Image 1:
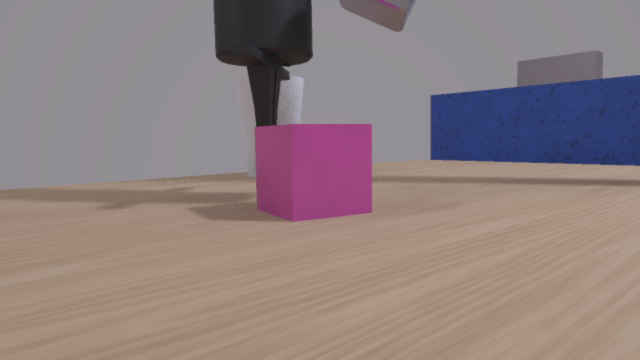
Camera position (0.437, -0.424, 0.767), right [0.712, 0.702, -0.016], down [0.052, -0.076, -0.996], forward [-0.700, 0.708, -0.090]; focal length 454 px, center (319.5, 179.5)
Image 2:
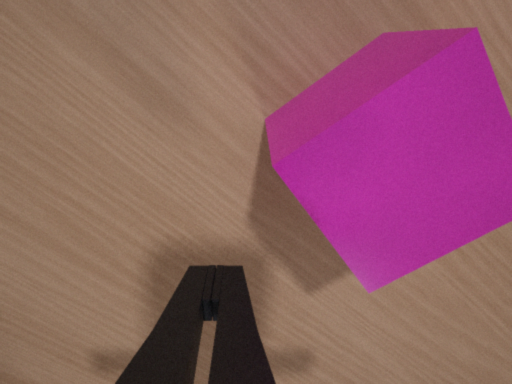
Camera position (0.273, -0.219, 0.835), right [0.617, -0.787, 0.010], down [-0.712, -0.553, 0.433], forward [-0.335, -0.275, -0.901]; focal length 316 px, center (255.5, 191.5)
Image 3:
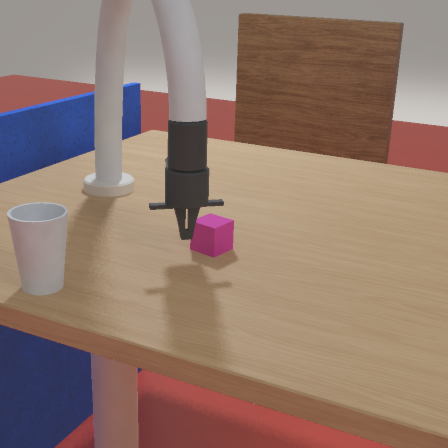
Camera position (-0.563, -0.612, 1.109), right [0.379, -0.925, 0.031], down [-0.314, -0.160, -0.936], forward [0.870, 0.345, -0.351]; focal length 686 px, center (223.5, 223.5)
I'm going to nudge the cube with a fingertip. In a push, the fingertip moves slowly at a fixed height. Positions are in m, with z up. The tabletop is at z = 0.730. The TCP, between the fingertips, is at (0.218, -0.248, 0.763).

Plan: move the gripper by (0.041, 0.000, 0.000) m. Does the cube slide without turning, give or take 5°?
No

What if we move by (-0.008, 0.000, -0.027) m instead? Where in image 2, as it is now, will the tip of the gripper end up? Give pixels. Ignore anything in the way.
(211, 239)

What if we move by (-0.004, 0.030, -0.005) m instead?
(121, 221)

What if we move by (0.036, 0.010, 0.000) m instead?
(269, 162)

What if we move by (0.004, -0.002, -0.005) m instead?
(231, 258)

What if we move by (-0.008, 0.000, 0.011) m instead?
(194, 320)
